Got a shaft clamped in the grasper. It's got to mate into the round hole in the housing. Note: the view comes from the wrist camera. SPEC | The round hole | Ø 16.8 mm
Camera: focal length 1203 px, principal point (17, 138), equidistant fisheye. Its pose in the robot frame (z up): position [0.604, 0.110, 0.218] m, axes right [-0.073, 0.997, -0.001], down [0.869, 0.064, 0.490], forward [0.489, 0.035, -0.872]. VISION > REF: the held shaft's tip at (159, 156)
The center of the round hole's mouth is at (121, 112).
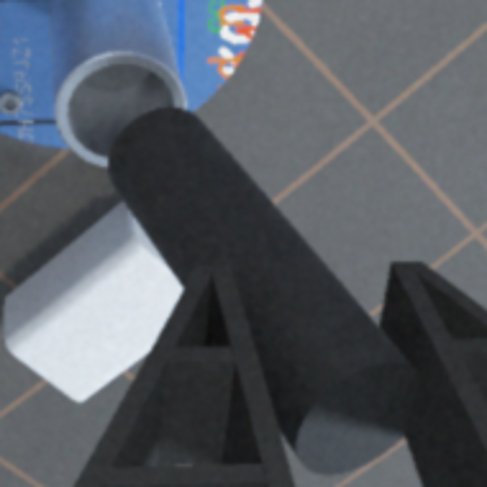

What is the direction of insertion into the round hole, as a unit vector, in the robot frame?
[0.00, 0.00, -1.00]

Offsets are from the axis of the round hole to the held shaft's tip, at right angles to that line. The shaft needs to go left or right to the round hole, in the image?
Left

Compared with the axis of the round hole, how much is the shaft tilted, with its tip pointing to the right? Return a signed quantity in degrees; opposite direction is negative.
-16.3

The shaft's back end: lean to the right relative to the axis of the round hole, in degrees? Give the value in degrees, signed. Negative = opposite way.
16.3

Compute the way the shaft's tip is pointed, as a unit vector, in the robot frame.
[0.01, -0.29, -0.96]

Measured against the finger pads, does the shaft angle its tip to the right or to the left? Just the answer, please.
Left

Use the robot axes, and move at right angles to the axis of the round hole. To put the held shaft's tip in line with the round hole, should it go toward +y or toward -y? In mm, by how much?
4.5 mm -y

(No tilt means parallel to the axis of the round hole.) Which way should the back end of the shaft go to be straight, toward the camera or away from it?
Toward the camera, by 4.3°.

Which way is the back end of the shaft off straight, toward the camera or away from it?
Away from the camera, by 4.3°.

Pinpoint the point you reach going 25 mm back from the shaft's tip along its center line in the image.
(233, 251)

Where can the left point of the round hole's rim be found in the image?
(68, 122)

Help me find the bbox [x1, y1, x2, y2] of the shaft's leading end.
[107, 107, 209, 203]

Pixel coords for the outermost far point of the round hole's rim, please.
(129, 158)

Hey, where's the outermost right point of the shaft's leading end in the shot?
(209, 138)

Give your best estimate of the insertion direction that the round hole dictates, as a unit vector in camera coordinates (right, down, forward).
[0.00, -0.49, 0.87]

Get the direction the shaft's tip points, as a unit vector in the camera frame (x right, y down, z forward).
[-0.29, -0.48, 0.83]

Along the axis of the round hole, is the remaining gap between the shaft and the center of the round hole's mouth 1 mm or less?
No

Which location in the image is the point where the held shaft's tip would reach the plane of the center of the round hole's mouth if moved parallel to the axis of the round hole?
(150, 112)

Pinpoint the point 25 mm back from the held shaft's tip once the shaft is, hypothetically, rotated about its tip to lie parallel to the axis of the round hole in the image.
(178, 255)

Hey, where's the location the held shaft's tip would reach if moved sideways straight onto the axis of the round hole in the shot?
(128, 156)
